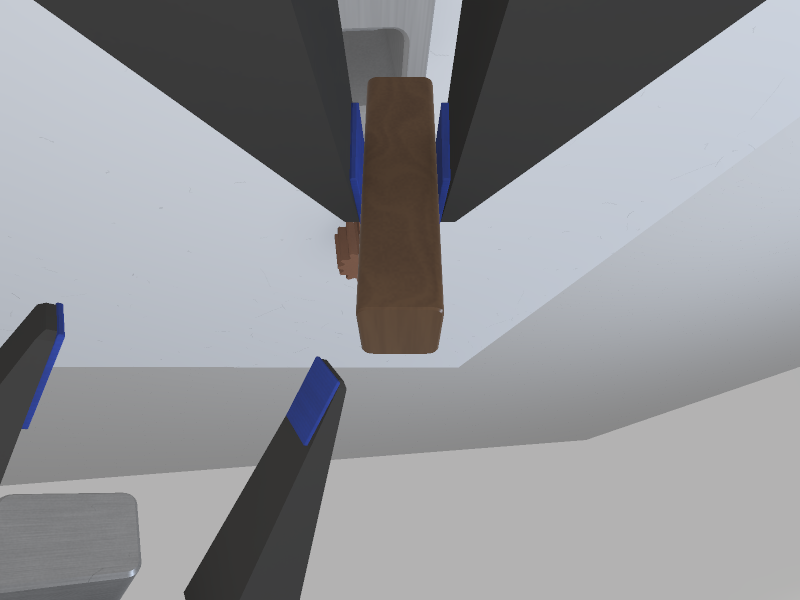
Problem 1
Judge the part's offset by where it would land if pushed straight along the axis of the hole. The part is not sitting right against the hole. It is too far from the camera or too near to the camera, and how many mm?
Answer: Too far from the camera, by 3.5 mm.

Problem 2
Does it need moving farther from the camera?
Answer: No.

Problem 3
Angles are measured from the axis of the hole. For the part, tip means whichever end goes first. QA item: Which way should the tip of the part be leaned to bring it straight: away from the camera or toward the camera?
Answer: The tip should be leaned 3° toward the camera.

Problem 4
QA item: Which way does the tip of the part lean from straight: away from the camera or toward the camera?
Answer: The tip leans 3° away from the camera.

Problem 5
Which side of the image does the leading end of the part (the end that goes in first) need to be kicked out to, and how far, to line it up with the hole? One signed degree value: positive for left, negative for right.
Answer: 8°

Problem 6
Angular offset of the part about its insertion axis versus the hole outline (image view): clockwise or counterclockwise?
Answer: counterclockwise

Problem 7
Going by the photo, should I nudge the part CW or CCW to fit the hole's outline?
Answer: Nudge it 3° CW.

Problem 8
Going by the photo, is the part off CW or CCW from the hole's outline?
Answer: It's off 3° CCW.

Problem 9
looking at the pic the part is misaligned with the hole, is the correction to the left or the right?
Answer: to the left

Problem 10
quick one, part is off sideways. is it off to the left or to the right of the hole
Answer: to the right
